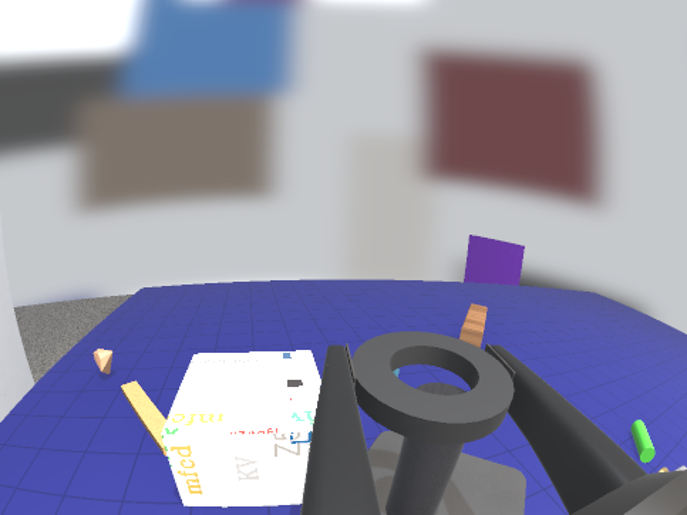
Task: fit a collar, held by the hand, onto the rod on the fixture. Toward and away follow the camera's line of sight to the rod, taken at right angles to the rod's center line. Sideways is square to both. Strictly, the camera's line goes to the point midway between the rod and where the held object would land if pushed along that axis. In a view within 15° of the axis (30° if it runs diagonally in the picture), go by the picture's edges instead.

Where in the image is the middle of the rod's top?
(445,399)
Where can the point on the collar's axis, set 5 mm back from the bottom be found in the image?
(433,373)
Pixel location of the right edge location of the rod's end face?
(476,406)
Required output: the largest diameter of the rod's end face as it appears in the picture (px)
64 px
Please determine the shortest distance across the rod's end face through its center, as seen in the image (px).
33 px
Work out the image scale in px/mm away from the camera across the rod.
1.6
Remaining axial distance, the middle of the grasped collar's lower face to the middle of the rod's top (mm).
3.3 mm
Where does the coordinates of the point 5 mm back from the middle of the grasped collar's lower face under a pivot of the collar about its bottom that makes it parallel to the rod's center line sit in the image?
(433,373)
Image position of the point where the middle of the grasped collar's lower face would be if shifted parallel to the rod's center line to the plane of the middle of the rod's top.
(428,396)
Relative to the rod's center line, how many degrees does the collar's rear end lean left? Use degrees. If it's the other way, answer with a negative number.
-1.0
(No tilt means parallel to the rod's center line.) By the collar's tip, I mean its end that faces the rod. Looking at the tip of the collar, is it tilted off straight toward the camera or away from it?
Away
